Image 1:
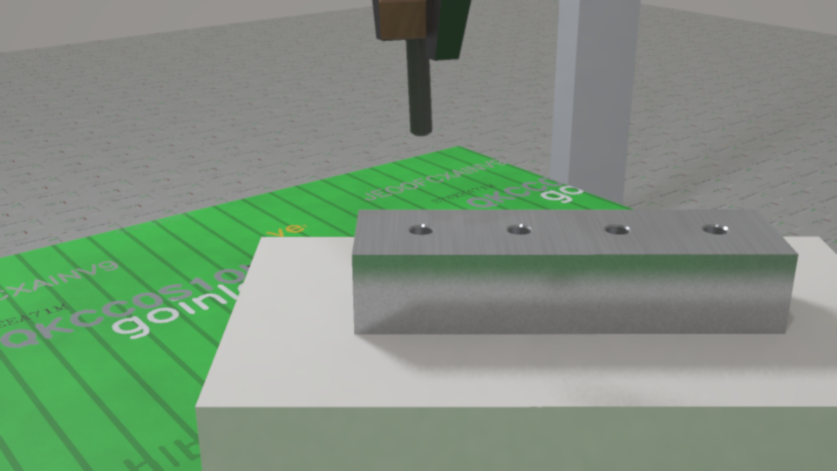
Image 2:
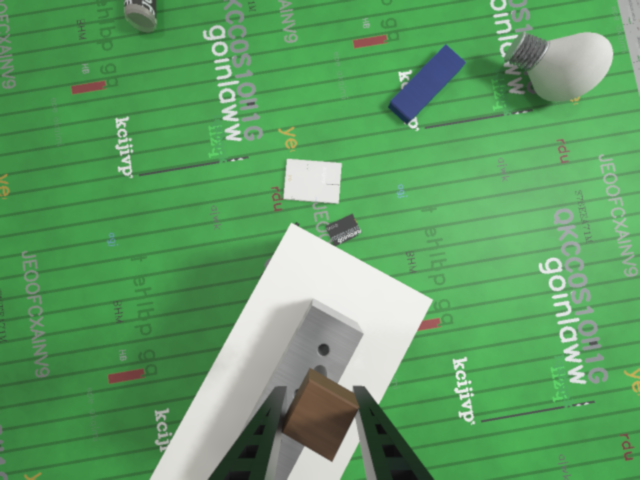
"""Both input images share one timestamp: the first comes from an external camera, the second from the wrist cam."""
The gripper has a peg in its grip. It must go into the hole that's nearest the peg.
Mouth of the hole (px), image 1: [421, 229]
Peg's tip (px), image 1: [421, 134]
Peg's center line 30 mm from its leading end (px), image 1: [416, 17]
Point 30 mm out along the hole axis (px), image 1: [421, 123]
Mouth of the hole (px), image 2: [323, 350]
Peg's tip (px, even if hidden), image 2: [319, 371]
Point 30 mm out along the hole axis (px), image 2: [324, 376]
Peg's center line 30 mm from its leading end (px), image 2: [320, 409]
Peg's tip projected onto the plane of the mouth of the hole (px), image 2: [319, 348]
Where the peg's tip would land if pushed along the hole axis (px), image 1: [421, 233]
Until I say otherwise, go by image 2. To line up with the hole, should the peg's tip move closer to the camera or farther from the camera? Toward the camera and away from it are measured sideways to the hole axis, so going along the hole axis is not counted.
Farther
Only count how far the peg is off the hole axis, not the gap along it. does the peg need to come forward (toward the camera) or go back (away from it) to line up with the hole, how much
back, 1.2 mm
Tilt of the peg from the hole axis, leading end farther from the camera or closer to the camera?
Farther
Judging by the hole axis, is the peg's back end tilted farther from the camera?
No
